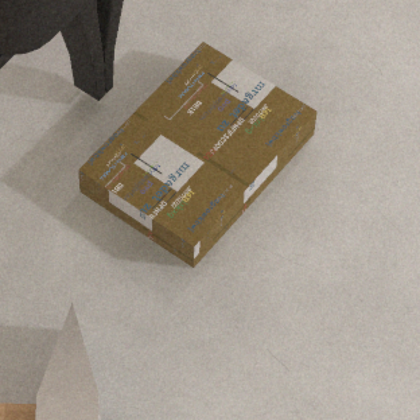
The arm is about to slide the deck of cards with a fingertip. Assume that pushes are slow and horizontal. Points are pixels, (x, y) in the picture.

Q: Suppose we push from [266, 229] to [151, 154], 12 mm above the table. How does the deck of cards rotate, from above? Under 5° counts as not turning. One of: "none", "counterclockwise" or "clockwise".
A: clockwise

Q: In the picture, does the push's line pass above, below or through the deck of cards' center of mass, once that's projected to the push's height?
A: Below it

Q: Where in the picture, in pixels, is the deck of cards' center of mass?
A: [198, 151]
